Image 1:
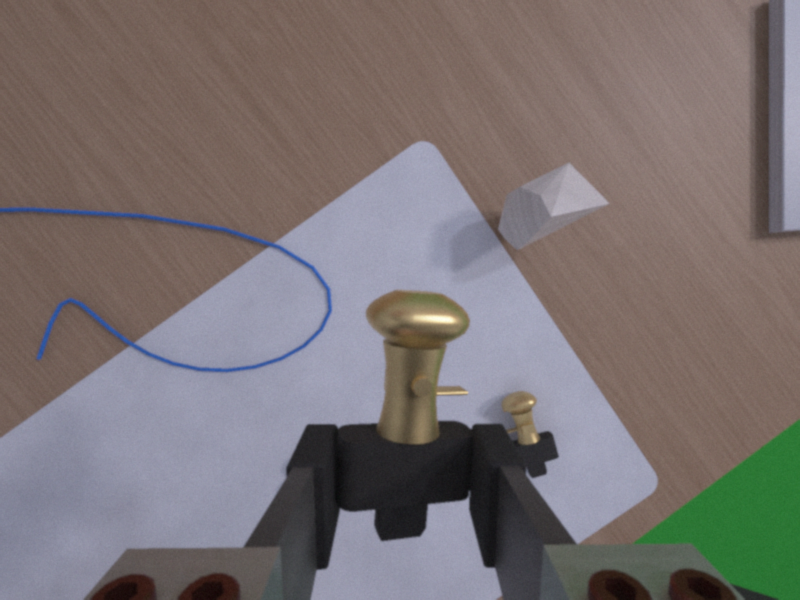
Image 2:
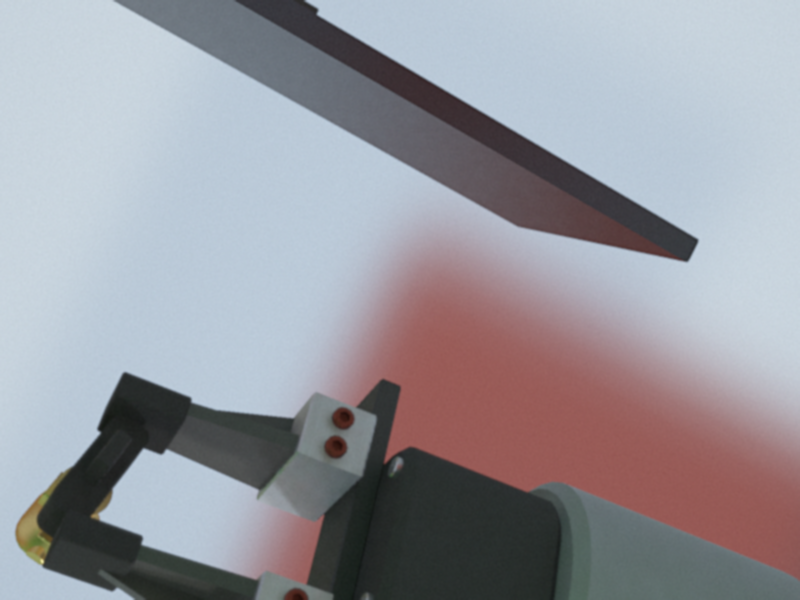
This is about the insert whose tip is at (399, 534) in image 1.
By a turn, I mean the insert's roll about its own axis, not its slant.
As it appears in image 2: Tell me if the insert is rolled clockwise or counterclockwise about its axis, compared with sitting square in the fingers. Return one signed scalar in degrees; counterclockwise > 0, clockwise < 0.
-16
